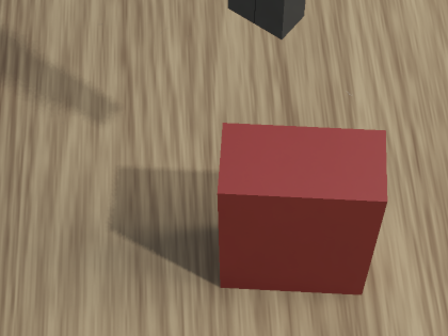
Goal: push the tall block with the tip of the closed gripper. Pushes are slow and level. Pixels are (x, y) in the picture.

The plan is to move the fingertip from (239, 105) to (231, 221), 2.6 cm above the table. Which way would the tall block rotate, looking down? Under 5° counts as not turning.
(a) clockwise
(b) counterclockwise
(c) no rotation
b

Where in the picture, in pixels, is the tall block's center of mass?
(297, 214)

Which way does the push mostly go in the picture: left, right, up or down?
down
